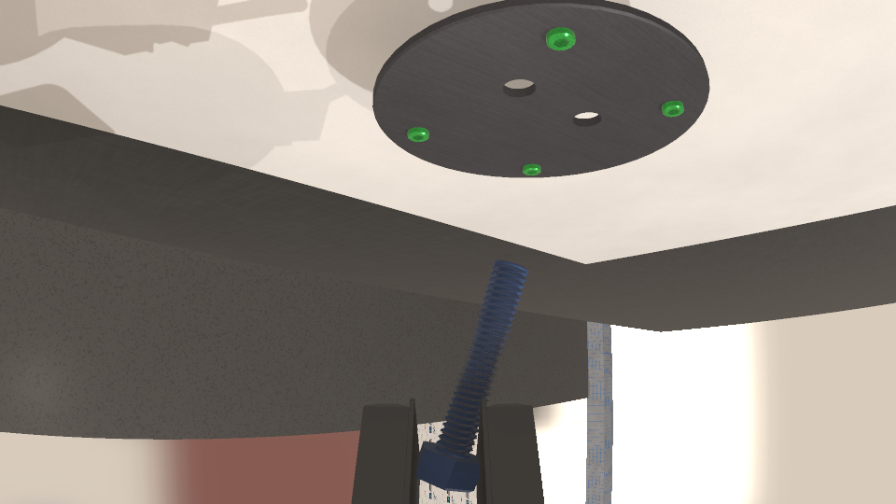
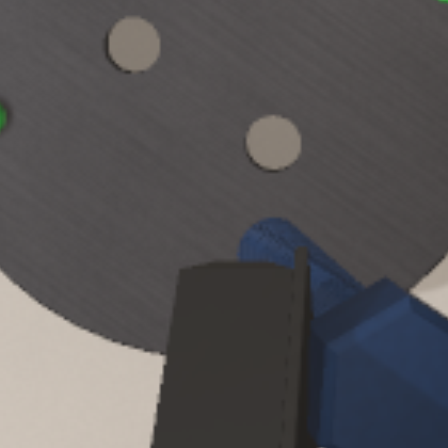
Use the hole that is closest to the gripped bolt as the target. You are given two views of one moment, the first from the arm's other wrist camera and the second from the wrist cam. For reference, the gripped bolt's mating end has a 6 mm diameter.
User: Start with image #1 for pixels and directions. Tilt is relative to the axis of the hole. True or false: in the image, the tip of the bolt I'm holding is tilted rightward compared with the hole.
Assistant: True
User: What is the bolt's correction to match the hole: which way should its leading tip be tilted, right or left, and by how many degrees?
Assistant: Left, 18 degrees
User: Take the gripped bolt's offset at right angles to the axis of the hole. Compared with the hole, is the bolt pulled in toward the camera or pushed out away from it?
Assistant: Pulled in
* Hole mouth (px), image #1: [519, 88]
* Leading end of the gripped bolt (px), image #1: [511, 265]
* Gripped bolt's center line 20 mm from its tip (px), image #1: [474, 386]
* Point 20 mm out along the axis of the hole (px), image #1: [525, 187]
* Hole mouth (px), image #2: [272, 144]
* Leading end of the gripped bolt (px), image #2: [270, 252]
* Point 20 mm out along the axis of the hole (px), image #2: [252, 183]
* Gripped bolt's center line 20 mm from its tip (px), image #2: [331, 317]
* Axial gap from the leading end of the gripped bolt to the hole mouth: 34.4 mm
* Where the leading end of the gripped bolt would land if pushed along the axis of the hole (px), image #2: [301, 167]
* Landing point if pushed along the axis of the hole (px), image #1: [503, 80]
